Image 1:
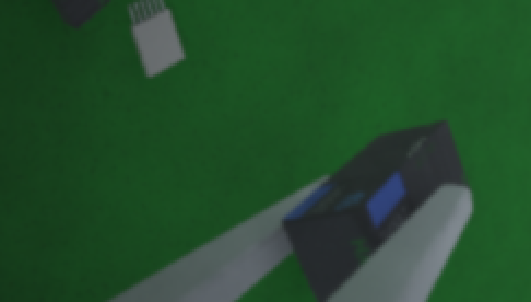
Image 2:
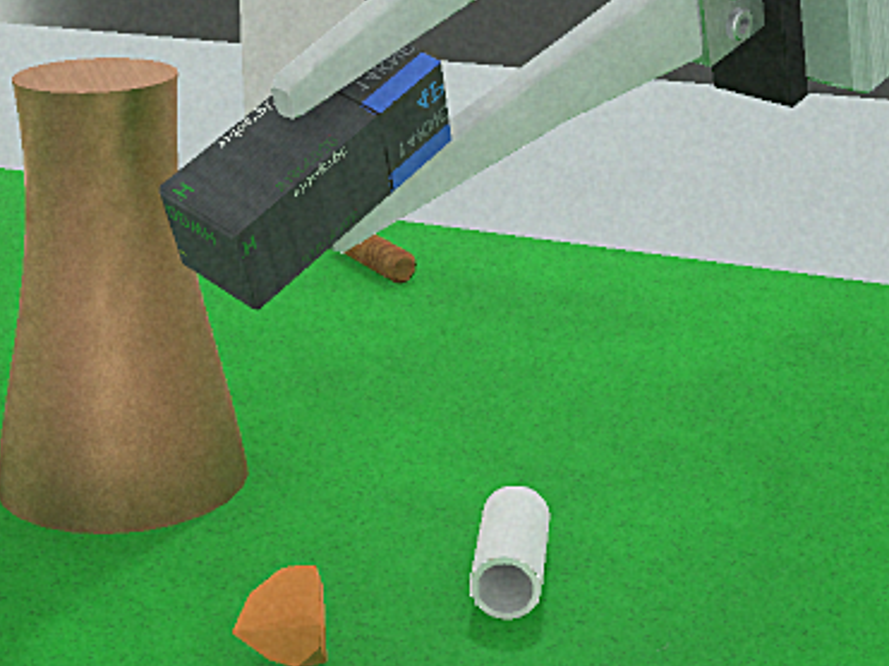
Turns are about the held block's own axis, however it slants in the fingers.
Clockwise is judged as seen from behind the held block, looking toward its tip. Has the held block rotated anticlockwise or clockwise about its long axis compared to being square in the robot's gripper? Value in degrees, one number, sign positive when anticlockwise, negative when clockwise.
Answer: +13
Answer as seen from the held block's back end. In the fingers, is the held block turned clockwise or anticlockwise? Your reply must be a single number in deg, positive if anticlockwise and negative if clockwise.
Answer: +13
